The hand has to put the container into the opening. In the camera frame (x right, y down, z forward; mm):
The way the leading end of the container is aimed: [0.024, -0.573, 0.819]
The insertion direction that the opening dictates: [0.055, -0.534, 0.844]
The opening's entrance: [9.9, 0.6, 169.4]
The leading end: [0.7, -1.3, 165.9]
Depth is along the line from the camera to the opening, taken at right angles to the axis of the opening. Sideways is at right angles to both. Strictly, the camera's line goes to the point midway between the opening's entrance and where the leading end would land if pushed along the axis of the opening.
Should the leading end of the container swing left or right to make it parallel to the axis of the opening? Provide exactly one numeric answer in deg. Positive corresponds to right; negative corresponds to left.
1.8
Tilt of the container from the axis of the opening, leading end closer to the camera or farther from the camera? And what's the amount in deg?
Closer, 2.6°
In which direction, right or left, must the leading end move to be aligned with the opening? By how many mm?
Right, 9.2 mm
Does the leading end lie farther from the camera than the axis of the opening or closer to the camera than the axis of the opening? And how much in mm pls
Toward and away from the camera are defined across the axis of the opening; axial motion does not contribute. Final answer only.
Closer, 3.3 mm
